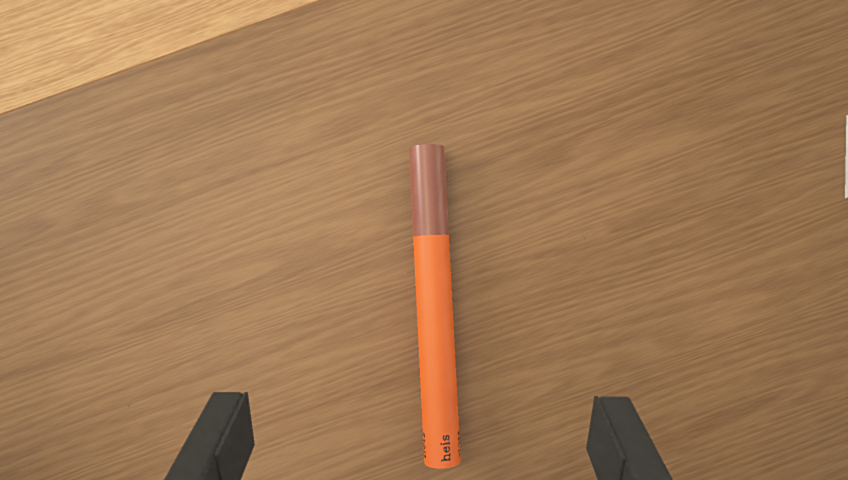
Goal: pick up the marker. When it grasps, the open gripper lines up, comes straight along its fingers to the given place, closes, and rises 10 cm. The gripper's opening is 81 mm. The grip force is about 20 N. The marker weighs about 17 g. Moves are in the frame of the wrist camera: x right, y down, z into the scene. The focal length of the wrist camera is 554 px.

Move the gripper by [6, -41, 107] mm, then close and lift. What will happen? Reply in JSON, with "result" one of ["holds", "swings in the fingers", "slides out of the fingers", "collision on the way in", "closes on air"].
{"result": "slides out of the fingers"}
